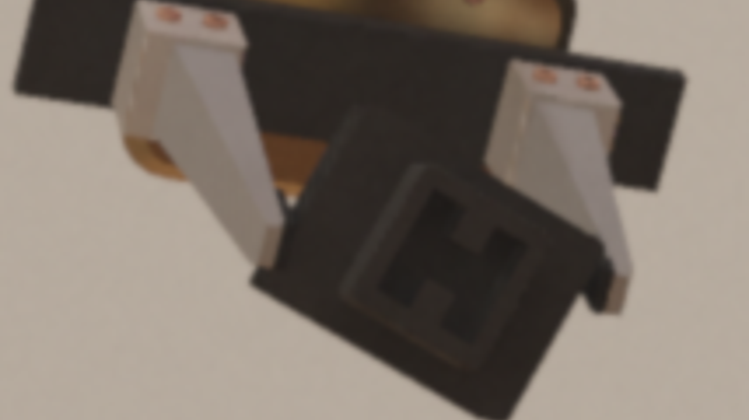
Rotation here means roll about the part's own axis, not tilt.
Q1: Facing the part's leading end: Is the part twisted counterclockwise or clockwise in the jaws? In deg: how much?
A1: Clockwise, 21.8 degrees

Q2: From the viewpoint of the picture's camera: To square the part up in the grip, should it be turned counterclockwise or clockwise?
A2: Counterclockwise
